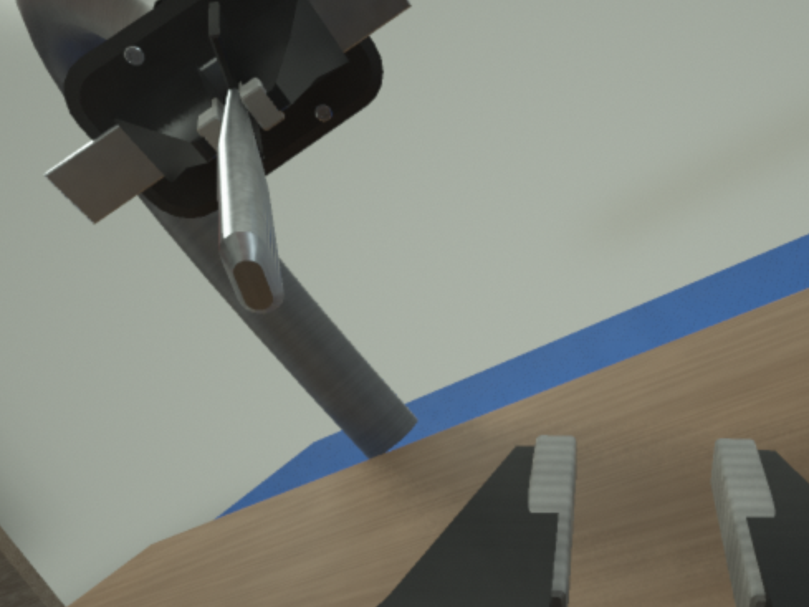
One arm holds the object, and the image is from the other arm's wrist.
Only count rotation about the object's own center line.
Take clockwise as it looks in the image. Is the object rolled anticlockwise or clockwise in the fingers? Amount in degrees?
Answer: 21 degrees clockwise
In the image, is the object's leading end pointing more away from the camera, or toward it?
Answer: Toward
